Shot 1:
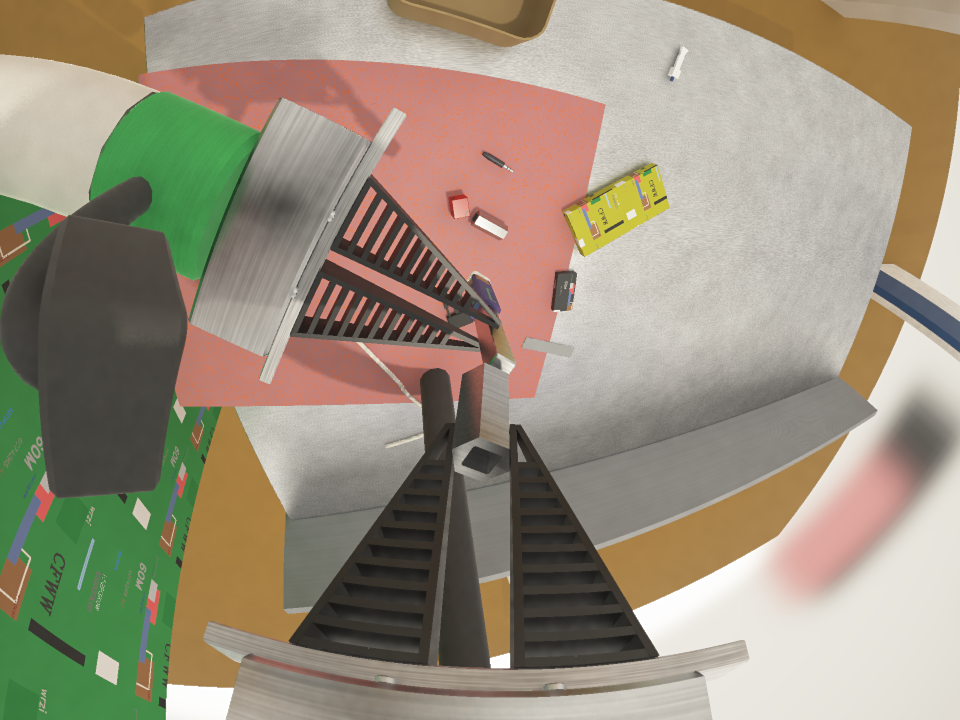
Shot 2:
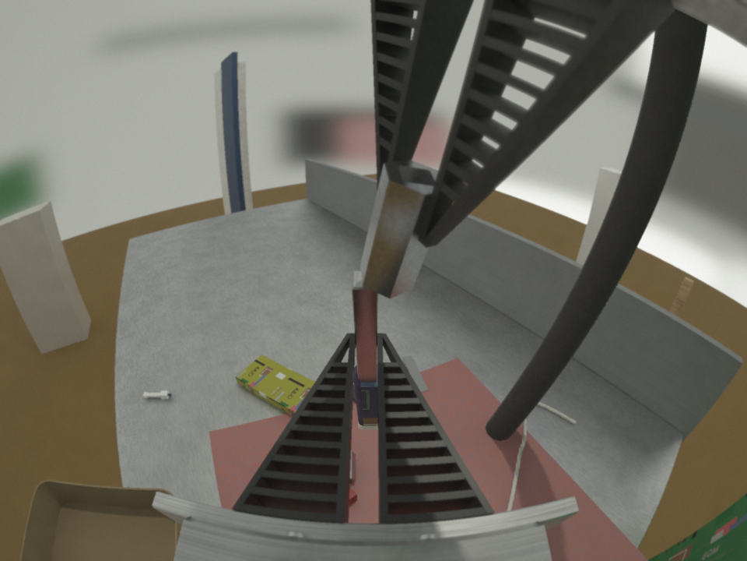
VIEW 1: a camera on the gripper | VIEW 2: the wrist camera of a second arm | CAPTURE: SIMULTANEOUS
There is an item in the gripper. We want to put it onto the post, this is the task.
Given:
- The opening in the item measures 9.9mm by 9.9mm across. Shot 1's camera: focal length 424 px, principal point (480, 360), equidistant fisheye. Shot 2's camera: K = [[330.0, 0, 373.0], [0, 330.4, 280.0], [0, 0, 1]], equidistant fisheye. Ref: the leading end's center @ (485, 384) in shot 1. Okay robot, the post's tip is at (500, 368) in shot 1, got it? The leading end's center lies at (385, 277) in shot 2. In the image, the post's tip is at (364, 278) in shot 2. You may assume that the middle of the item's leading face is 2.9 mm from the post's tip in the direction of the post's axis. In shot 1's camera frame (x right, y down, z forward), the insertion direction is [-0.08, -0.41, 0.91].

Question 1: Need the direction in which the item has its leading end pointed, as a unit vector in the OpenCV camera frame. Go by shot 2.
[-0.19, 0.69, 0.70]
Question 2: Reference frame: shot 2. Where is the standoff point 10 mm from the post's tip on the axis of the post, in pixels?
(364, 257)
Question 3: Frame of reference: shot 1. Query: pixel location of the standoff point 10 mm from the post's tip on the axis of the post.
(503, 380)
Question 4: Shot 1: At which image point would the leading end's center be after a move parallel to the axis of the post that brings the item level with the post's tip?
(485, 380)
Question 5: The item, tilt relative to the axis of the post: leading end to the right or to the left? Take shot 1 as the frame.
Right
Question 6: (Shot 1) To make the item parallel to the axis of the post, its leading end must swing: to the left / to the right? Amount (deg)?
Left, 9 deg
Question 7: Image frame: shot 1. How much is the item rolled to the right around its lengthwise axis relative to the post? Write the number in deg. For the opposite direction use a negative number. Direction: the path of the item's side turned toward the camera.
-6
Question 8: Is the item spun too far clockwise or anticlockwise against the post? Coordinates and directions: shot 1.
anticlockwise
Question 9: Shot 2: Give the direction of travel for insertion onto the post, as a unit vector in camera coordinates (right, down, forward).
[0.00, 0.72, 0.70]
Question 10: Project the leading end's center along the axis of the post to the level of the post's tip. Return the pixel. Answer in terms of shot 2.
(385, 283)
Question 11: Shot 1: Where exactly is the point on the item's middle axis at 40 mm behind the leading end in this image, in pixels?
(481, 459)
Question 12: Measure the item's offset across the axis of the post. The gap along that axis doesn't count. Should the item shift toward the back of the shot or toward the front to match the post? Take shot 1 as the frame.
Toward the front
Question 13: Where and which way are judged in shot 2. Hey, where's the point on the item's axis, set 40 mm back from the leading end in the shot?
(416, 177)
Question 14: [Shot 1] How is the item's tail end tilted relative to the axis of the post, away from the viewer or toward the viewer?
Away
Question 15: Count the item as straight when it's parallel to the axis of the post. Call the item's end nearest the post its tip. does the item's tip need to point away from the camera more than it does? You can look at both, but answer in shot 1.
yes
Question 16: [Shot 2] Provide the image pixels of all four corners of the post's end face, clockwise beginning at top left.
(354, 271), (376, 271), (376, 286), (353, 286)
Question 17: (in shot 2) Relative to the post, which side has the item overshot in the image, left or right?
Right
